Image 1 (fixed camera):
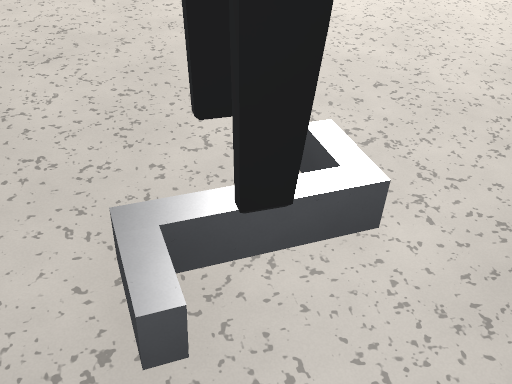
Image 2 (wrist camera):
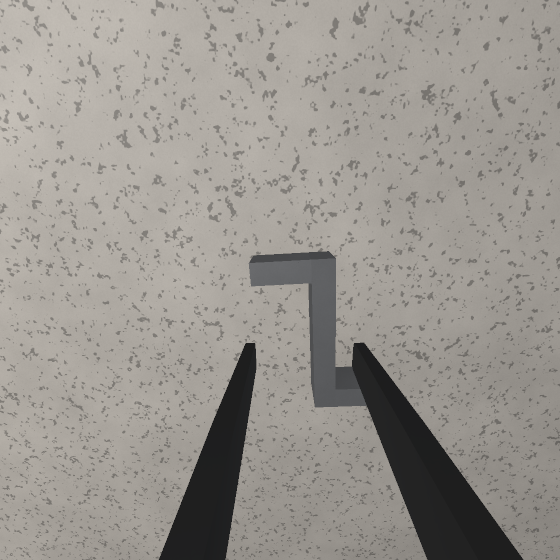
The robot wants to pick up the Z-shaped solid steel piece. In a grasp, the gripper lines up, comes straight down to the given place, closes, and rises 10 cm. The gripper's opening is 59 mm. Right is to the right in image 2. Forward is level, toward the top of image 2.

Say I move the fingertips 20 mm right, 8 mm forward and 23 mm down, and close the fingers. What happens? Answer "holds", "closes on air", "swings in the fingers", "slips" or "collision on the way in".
holds
